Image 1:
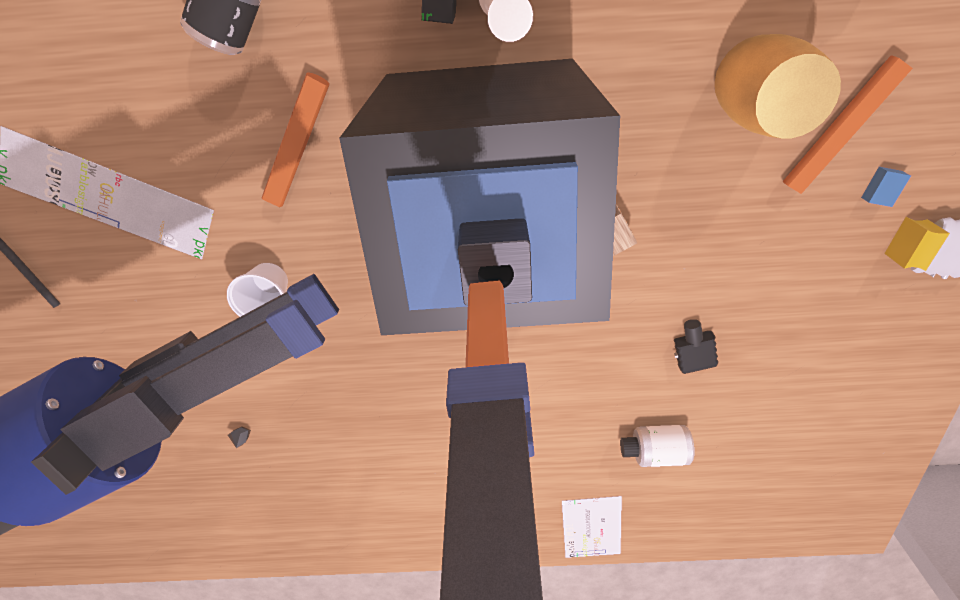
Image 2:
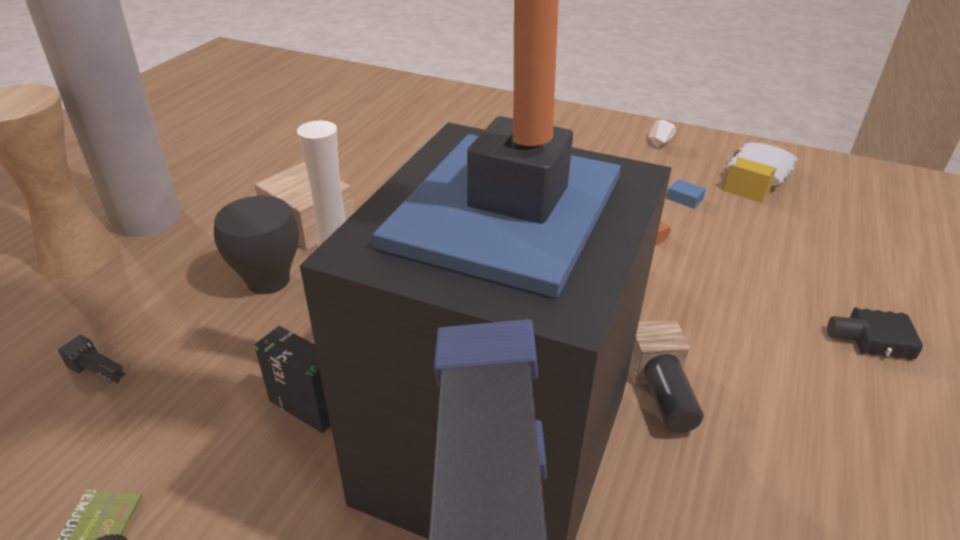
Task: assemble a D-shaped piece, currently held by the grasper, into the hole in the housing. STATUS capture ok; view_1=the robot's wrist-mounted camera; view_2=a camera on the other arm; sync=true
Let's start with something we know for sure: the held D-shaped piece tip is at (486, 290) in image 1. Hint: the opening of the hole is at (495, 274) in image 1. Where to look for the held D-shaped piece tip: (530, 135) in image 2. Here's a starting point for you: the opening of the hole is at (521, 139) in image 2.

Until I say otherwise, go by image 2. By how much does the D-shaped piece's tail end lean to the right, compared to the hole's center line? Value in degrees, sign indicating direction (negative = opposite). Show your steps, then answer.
Tip at (530, 135)
30 mm back along its center line: (533, 36)
If it were straight, that would be at (536, 37)
The difference has a component of 4.0 px to the left
At about 3.6 px/mm, that's 4.0 / 3.6 = 1.1 mm
Its tail end leans asin(1.1 / 30) = 2° that way, so its tip points to the right
Answer: -2
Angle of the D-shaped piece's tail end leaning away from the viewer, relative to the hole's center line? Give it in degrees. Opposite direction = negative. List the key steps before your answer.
If it were straight, the D-shaped piece would be seen about 63° from end-on
It's seen about 64° from end-on
Its tail end leans 64 - 63 = 1° away from the viewer, so its tip points toward the viewer
Answer: 1
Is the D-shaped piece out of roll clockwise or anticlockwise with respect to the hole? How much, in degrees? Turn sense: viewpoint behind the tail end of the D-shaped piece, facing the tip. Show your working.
Across its tip, its midline runs from (514, 133) to (547, 137)
Matched to the hole, that would run from (514, 132) to (547, 138)
So it's rolled about 2° anticlockwise
Answer: 2° anticlockwise
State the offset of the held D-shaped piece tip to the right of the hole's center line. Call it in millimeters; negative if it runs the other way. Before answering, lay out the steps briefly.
Tip at (530, 135), hole at (521, 139)
Gap along the axis ≈ 4.3 mm
Pushed straight in, it lands at (529, 148)
Its miss has a component of 9.0 px to the right
Scale that way ≈ 3.21 px/mm
Offset = 9.0 / 3.21 = 2.8 mm
Answer: 2.8
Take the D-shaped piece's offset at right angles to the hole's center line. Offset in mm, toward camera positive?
5.3 mm
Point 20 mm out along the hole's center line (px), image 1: (497, 302)
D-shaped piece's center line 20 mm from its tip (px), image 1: (486, 318)
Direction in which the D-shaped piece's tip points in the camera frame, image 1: [0.00, -0.50, 0.87]
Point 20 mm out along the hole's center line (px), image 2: (524, 78)
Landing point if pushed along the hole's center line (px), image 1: (485, 285)
